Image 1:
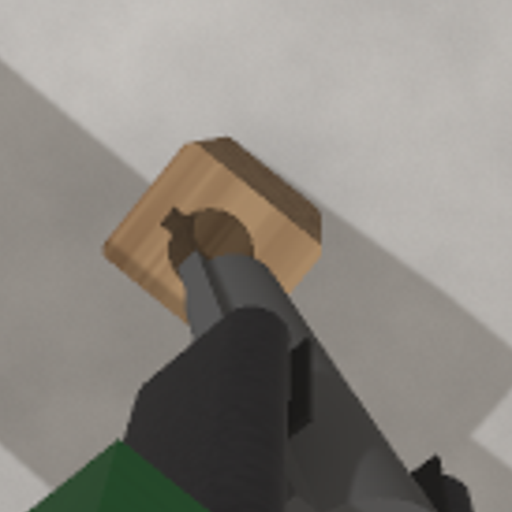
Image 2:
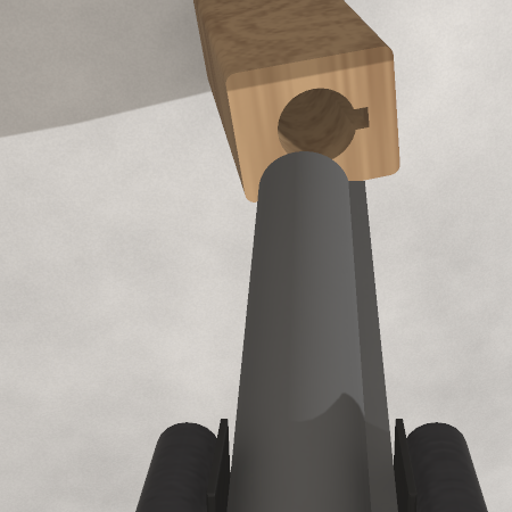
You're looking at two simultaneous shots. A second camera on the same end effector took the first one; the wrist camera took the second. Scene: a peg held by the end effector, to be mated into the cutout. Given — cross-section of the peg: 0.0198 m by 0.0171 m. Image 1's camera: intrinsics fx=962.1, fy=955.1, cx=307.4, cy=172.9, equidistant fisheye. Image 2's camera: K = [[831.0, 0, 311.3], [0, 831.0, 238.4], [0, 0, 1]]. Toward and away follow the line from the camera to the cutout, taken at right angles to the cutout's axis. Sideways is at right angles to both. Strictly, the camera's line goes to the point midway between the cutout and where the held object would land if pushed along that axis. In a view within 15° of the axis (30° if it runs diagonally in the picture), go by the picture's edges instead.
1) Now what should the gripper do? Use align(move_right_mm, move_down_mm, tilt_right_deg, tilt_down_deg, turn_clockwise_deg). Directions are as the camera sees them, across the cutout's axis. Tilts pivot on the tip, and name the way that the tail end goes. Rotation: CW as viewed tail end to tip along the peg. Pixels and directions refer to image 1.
align(-6.8, -5.2, -12, -5, -6)
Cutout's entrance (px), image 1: [210, 250]
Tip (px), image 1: [233, 301]
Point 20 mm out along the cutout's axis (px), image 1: [198, 265]
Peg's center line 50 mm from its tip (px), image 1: [283, 408]
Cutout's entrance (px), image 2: [317, 126]
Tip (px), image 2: [304, 191]
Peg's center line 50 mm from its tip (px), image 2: [301, 383]
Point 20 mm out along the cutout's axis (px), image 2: [339, 166]
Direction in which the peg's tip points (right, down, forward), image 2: [0.00, -0.58, 0.82]
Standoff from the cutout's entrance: 27 mm
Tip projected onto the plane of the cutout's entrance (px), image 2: [278, 135]
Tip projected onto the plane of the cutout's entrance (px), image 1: [244, 276]
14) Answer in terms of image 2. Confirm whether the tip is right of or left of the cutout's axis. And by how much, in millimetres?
Left, 8 mm
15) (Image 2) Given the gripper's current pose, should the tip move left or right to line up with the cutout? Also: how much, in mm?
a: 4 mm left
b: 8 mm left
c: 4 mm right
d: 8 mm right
d
